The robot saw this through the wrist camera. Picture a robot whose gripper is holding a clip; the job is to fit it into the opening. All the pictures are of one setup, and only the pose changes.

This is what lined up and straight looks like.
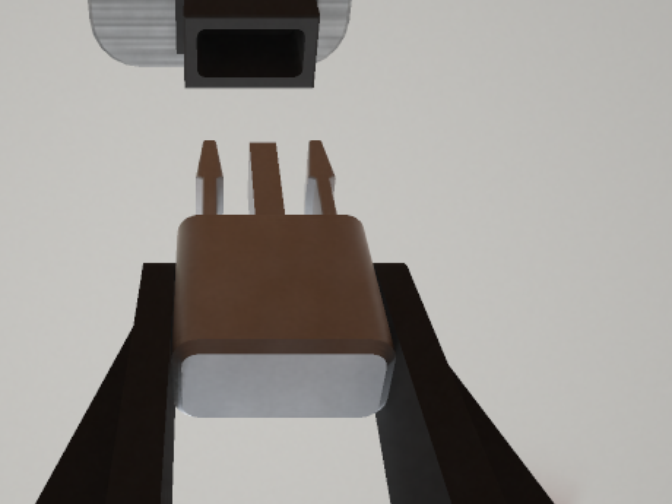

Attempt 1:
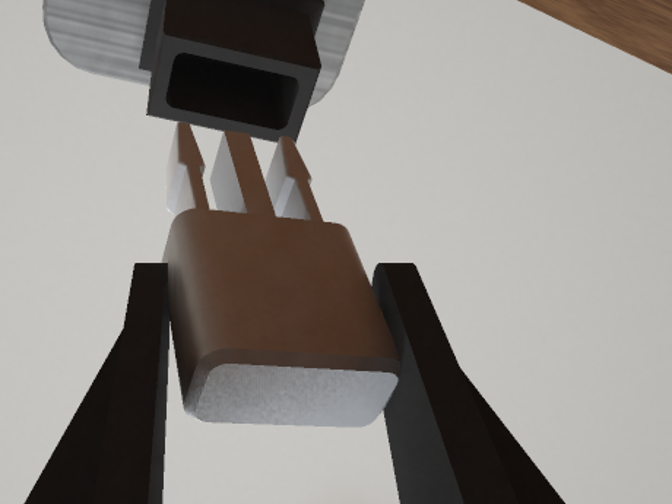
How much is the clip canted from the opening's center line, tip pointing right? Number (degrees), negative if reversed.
-7.9
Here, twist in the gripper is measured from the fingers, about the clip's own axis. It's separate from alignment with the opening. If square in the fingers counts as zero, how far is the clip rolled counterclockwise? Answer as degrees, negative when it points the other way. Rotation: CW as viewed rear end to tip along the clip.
-13.7
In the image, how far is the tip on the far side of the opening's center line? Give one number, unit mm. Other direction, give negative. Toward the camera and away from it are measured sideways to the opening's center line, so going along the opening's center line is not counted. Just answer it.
3.0
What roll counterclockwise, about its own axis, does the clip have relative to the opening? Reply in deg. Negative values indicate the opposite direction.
-0.3
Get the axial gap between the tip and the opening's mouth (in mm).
12.3 mm

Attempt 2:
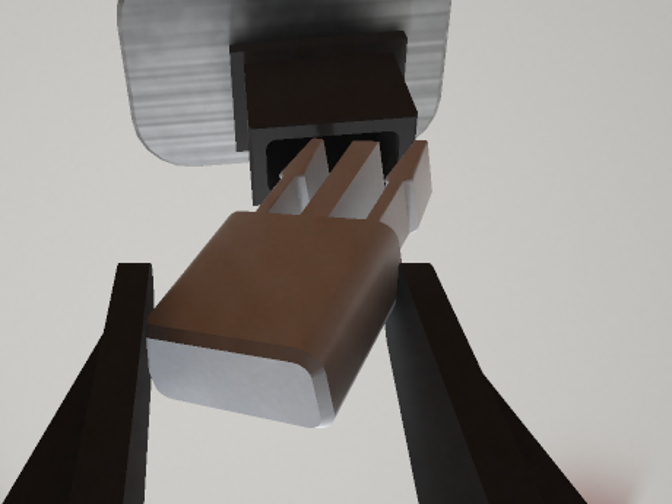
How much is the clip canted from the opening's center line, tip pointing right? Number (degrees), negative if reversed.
27.6
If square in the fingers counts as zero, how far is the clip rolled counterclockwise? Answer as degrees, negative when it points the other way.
15.8
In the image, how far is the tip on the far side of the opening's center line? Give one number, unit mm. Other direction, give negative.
-1.1
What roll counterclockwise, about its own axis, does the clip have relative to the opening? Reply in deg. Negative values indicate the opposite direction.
9.9
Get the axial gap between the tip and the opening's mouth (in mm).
5.4 mm

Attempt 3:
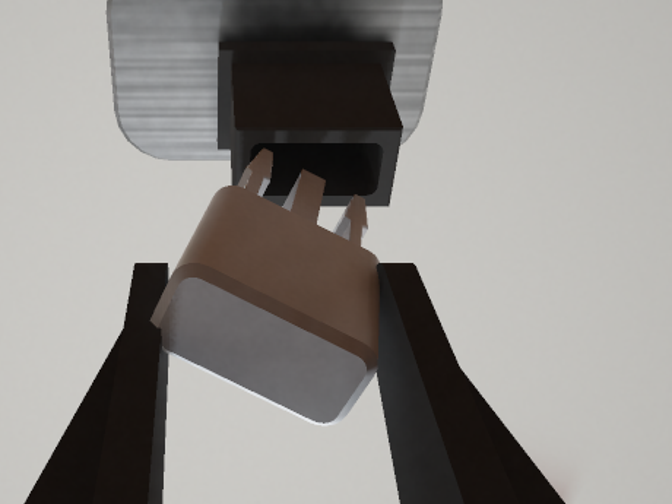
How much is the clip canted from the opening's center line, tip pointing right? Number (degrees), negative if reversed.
8.1
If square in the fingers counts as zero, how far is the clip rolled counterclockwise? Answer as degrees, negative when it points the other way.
-23.9
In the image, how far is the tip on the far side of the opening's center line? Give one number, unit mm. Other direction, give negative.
2.2
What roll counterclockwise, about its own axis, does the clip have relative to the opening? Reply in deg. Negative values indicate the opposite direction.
-22.7
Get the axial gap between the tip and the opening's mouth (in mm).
2.6 mm

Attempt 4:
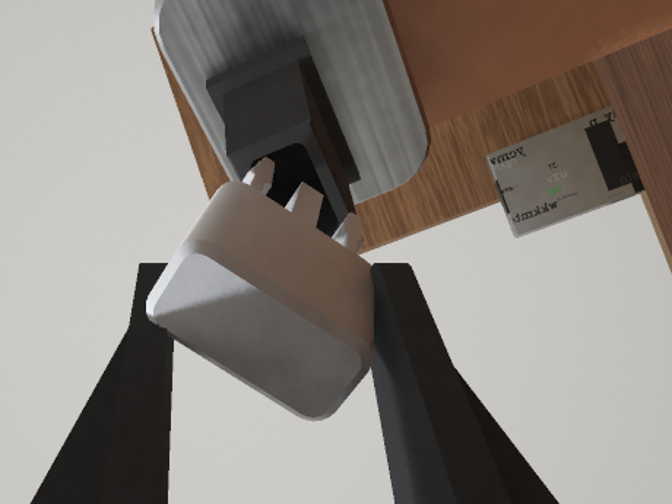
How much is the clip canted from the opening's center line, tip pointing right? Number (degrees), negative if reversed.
8.0
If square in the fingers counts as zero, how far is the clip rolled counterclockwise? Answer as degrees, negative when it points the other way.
-30.6
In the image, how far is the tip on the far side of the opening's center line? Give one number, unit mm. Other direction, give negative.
-2.4
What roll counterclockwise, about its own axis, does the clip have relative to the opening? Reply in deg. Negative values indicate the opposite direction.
35.3
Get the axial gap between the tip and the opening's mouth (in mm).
5.8 mm

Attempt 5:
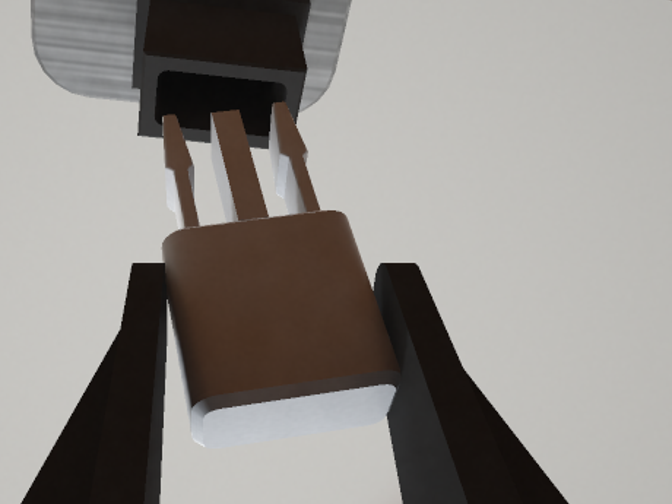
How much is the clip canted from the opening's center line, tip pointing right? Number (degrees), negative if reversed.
-8.8
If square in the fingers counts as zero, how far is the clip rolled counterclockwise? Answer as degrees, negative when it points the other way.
-0.2
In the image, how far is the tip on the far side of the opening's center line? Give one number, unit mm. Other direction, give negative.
-1.7
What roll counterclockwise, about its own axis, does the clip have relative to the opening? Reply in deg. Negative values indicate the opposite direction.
7.8
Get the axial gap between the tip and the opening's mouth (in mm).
11.3 mm

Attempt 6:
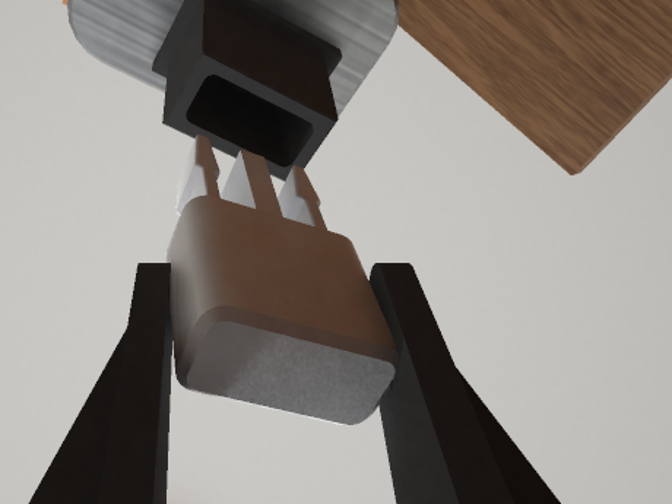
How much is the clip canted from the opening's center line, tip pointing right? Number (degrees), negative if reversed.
-5.6
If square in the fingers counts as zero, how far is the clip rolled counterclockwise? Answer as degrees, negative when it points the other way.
-20.8
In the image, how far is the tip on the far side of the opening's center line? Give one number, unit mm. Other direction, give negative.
1.3
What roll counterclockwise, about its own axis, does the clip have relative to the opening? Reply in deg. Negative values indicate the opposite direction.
6.9
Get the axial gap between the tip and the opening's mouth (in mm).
12.5 mm

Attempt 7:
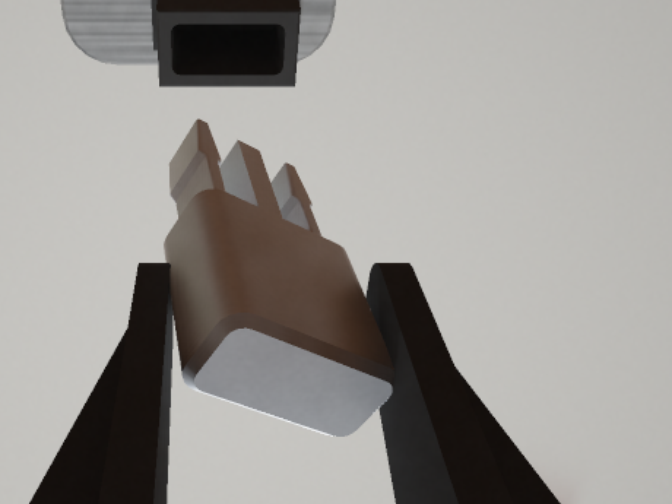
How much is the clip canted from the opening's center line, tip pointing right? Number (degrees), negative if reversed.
-7.1
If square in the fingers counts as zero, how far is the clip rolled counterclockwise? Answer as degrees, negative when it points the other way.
-31.3
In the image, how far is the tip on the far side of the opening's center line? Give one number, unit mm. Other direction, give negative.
3.3
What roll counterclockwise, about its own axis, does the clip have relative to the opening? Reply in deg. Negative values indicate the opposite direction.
-31.3
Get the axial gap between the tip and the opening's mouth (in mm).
30.6 mm
